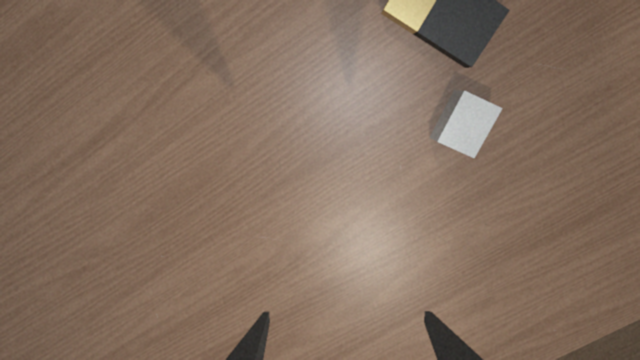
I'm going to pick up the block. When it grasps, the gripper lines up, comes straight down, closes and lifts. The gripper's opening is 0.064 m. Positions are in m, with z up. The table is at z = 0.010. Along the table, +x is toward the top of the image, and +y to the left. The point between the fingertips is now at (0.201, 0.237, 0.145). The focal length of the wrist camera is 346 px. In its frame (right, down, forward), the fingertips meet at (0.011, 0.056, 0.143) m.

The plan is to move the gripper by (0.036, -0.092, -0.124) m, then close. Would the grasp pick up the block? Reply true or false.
false

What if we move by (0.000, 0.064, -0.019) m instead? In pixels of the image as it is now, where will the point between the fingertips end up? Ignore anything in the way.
(207, 289)

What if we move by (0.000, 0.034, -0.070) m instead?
(282, 241)
